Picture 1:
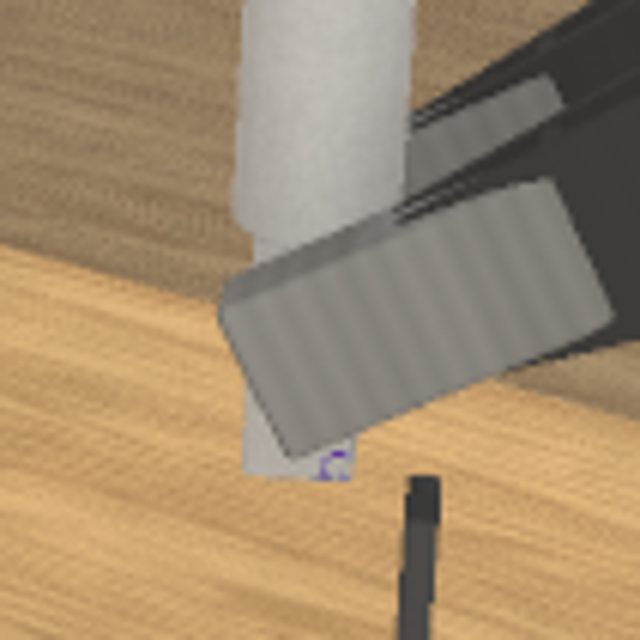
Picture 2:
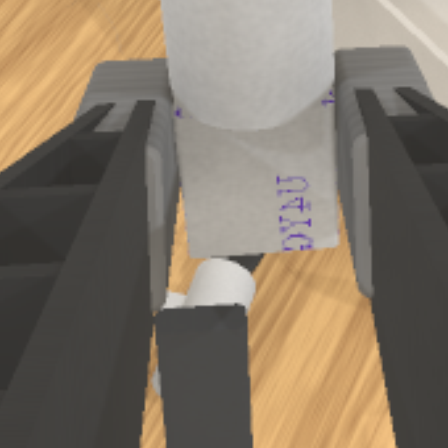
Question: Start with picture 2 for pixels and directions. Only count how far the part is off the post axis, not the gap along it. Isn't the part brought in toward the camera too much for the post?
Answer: No
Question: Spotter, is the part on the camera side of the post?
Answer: No
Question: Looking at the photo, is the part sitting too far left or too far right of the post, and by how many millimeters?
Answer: Too far right, 6 mm
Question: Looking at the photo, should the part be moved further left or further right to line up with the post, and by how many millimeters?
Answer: Further left, 6 mm
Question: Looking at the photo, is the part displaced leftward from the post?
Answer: No
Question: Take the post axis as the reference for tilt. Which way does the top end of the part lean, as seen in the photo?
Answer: Left
